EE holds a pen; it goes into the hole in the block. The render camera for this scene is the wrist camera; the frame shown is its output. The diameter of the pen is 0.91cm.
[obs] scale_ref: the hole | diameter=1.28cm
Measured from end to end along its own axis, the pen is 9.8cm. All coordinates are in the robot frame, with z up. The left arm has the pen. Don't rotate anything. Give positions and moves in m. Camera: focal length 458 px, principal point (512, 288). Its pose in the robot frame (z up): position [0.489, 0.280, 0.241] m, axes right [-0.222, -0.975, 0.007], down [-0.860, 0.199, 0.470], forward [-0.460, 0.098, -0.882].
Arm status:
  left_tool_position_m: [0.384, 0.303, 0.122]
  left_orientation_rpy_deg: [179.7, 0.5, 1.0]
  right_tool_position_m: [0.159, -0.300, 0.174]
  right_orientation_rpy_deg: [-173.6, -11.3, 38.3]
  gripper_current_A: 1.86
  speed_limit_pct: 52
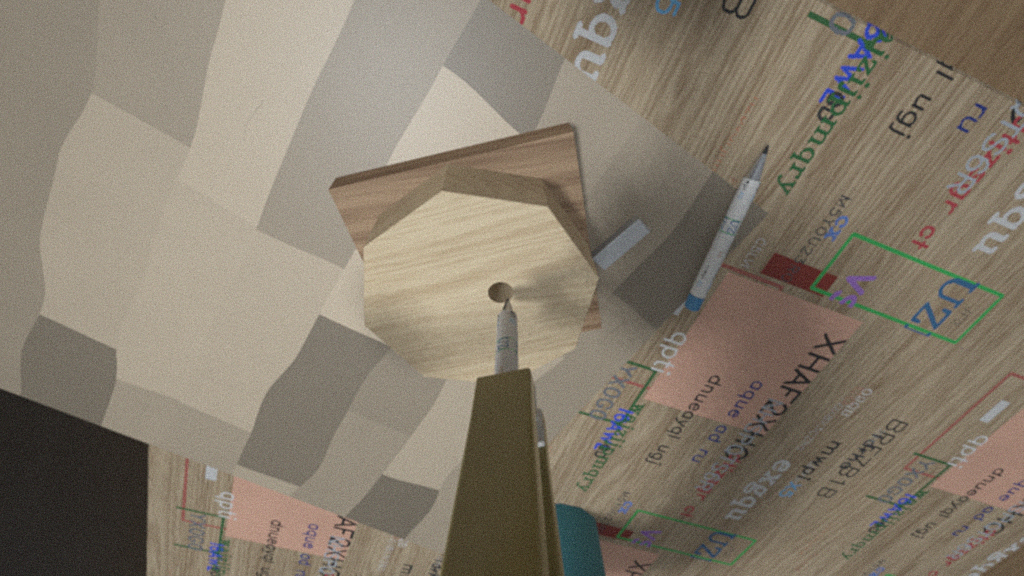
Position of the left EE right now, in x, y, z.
[0.384, 0.303, 0.122]
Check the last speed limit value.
52%
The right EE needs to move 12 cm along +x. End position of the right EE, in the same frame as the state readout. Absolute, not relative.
[0.279, -0.300, 0.174]
